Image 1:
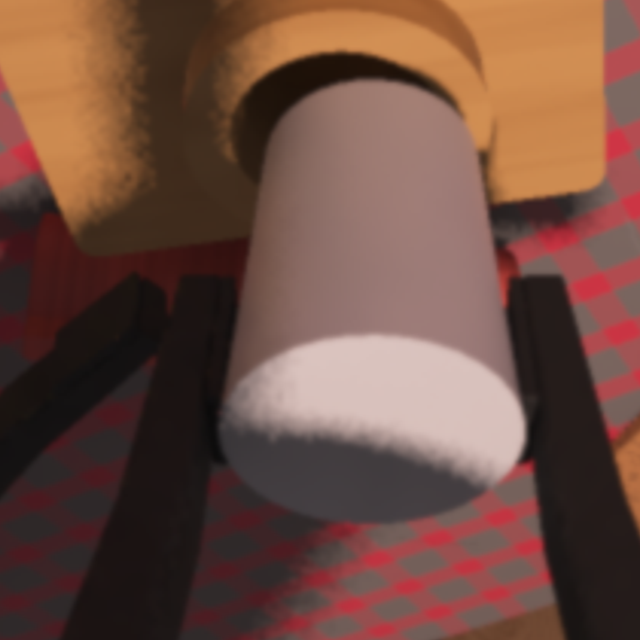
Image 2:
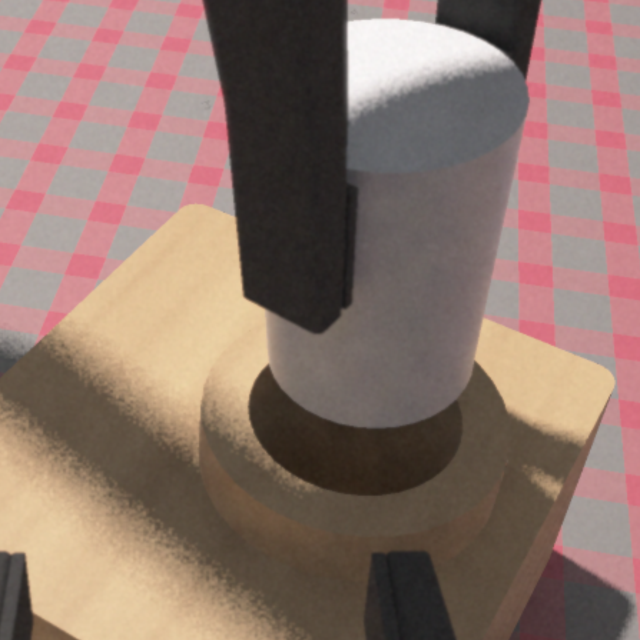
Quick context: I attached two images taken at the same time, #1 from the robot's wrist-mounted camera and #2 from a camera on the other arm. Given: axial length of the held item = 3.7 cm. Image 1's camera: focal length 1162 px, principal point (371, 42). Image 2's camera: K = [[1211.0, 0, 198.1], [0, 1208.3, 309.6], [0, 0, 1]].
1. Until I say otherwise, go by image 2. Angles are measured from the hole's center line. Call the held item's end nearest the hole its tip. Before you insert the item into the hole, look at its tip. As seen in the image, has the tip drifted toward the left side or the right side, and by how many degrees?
The right side, 4 degrees

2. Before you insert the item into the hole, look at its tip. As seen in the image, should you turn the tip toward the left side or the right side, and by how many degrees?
The left side, 4 degrees

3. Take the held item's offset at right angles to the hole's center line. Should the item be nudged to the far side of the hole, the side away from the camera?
No

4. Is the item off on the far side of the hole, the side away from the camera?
Yes

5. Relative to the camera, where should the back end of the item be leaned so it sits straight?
Away from the camera
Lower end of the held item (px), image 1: (371, 164)
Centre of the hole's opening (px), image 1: (337, 134)
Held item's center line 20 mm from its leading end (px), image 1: (371, 294)
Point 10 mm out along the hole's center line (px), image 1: (341, 194)
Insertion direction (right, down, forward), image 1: [-0.06, -0.62, 0.78]
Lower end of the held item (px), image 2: (369, 350)
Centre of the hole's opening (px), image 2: (355, 411)
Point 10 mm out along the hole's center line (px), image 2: (365, 353)
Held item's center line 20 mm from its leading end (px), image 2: (378, 222)
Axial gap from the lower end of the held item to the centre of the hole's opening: 6.8 mm
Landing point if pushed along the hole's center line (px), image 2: (362, 389)
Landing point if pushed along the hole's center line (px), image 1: (368, 125)

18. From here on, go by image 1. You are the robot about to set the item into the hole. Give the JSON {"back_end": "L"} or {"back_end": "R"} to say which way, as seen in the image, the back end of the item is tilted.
{"back_end": "L"}
